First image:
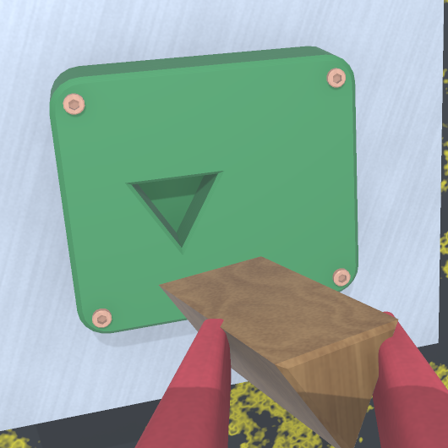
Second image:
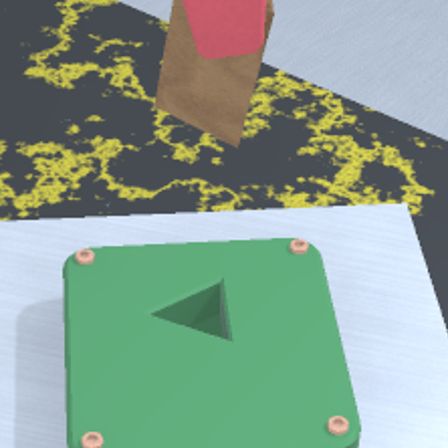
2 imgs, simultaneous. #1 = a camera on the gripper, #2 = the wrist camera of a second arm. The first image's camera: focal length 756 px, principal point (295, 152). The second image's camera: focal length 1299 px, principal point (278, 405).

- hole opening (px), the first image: (178, 203)
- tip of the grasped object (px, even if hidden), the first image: (213, 299)
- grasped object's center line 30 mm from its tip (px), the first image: (308, 359)
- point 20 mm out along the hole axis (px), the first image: (190, 234)
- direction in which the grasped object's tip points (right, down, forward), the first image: [-0.53, -0.11, 0.84]
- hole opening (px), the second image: (199, 309)
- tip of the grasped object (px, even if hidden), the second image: (207, 112)
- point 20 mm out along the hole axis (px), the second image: (199, 243)
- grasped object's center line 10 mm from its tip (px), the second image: (214, 79)
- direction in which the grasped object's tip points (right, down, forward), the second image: [-0.20, 0.47, 0.86]
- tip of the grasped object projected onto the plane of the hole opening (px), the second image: (206, 306)
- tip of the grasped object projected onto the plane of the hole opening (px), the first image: (173, 197)

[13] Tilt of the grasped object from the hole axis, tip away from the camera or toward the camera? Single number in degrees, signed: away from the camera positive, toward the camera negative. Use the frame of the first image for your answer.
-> 3

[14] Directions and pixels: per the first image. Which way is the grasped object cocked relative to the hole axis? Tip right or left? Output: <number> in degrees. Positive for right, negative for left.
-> -17

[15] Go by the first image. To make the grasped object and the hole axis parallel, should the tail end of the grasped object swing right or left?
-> left

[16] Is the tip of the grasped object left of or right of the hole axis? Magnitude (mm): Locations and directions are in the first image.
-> left, 0.5 mm

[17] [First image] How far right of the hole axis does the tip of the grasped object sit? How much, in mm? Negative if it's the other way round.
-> -0.5

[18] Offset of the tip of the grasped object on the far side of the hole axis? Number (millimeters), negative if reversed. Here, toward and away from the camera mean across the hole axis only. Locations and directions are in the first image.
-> -1.9
